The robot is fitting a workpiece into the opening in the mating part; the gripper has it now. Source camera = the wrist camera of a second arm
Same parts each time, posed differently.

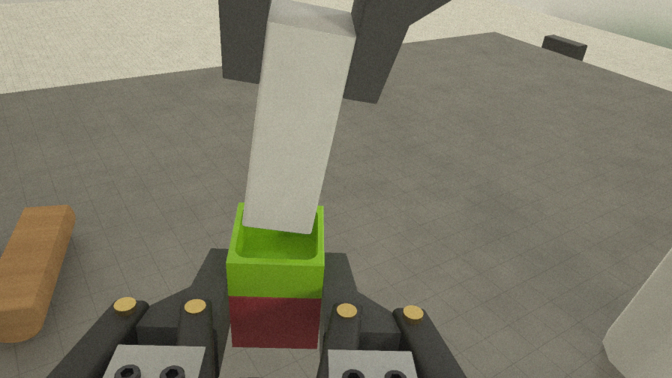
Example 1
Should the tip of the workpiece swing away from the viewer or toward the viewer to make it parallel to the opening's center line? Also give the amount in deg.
0°
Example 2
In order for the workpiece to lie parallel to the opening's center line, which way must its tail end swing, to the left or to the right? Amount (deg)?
7° left
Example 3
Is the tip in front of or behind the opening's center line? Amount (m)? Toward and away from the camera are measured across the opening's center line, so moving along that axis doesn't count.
0.002 m in front
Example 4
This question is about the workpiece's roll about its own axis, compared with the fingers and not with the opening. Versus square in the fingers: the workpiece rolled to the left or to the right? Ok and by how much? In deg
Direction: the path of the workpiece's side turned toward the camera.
0°
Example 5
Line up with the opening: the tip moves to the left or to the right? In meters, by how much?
0.000 m

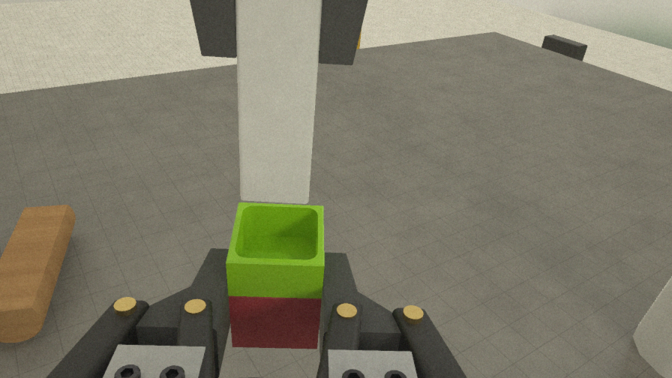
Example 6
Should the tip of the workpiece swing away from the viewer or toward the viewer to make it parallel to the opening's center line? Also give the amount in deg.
1° away
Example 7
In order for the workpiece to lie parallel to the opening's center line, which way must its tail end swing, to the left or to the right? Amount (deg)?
1° left
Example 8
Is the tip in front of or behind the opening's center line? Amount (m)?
0.004 m behind
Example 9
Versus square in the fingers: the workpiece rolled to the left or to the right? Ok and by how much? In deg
0°
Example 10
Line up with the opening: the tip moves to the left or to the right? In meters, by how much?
0.001 m right

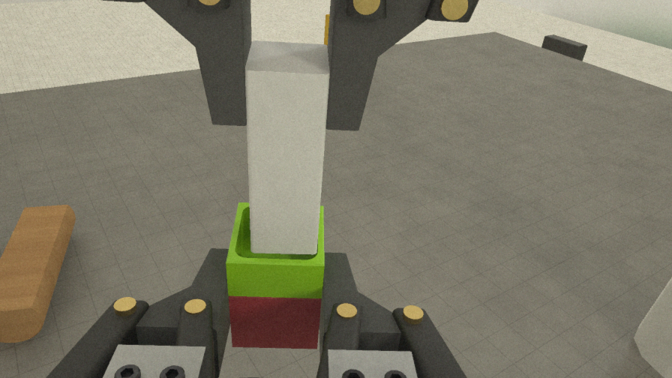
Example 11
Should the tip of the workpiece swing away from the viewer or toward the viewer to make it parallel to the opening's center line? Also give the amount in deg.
0°
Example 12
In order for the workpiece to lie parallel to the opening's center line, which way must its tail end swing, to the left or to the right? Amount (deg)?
0°
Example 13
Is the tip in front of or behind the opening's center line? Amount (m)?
0.001 m in front
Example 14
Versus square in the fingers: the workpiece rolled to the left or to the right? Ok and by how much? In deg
0°
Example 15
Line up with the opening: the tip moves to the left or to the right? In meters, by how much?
0.002 m left
